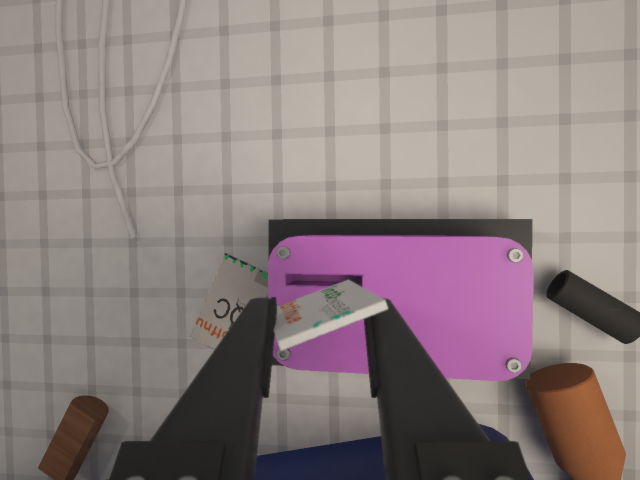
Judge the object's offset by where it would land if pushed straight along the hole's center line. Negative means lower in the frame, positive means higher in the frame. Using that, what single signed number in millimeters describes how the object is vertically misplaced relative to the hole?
-2.0 mm
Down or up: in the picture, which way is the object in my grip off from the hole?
down
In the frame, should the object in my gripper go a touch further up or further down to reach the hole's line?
up
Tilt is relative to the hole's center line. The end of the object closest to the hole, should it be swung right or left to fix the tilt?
It should be swung right.
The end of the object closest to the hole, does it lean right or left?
It leans left.
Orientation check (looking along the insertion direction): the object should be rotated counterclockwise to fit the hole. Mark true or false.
False
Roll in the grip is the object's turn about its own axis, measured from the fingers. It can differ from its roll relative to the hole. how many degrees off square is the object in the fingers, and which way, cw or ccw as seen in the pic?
19° ccw
